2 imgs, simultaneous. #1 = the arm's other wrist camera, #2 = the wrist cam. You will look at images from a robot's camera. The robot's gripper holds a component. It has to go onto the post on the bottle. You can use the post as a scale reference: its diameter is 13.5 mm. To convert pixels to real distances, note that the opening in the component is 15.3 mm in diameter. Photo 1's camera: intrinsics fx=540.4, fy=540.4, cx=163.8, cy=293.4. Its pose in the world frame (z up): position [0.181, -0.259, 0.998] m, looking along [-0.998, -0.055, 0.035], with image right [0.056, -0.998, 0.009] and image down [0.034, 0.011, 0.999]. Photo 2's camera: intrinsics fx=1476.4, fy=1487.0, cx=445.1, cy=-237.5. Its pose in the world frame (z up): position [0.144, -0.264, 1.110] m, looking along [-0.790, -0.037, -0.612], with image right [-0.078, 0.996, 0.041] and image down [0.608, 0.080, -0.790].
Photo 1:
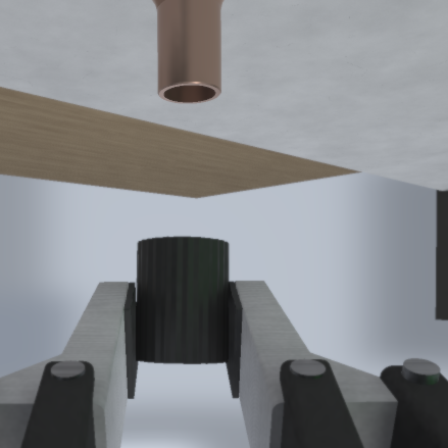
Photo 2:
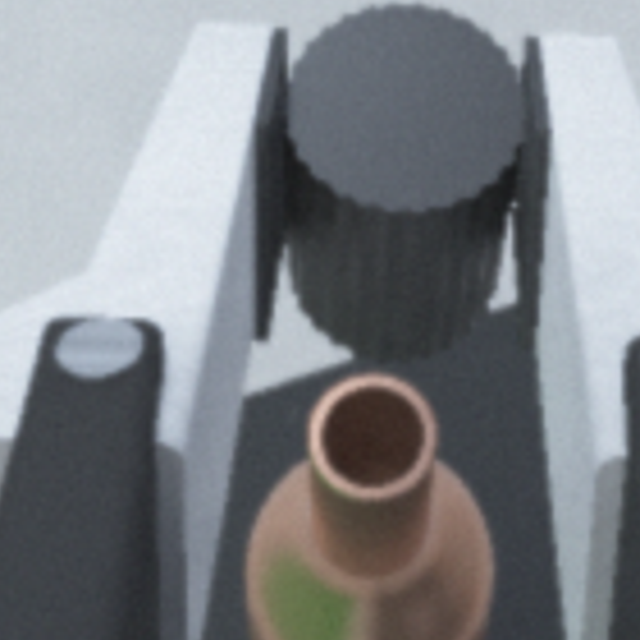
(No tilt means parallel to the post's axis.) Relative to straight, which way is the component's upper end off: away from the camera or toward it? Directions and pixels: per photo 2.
Its upper end is off toward the camera.
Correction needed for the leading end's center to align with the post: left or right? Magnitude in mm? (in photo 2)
Left, 2 mm
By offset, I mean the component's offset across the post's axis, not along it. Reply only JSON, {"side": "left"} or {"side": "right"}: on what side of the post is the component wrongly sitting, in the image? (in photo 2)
{"side": "right"}
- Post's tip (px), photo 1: [189, 94]
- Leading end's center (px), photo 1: [183, 243]
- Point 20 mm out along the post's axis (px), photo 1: [190, 188]
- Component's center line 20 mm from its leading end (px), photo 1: [181, 337]
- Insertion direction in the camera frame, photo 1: [-0.01, -1.00, -0.04]
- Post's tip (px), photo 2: [372, 435]
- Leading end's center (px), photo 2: [393, 257]
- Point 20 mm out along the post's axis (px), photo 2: [374, 328]
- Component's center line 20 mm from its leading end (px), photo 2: [403, 135]
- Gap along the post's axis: 32 mm
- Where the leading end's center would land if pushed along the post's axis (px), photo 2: [388, 436]
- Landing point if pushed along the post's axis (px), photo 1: [181, 94]
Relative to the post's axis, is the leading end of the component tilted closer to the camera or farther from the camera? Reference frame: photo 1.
Farther
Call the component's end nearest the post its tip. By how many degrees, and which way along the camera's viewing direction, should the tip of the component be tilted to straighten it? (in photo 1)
5° toward the camera
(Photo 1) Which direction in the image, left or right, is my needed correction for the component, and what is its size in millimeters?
Right, 2 mm
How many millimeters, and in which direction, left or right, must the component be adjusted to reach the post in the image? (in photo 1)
2 mm, right
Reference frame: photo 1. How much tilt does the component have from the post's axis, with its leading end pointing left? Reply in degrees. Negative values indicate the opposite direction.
-1
